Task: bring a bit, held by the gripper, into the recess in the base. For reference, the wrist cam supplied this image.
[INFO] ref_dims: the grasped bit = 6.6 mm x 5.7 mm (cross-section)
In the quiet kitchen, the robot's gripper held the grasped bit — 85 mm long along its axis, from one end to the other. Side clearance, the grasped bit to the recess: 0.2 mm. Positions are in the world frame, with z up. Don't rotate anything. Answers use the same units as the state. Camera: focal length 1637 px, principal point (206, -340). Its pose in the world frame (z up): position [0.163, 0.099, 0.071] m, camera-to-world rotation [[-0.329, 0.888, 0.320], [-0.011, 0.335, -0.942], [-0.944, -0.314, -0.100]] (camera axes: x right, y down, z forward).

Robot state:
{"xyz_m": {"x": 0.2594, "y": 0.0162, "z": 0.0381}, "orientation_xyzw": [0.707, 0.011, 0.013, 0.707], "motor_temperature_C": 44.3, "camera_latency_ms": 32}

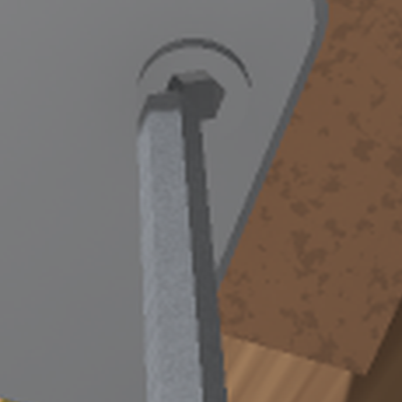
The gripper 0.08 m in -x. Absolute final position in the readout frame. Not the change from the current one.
{"x": 0.1794, "y": 0.0162, "z": 0.0381}
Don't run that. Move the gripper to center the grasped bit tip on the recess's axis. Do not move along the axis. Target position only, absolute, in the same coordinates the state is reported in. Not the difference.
{"x": 0.2579, "y": 0.0161, "z": 0.0358}
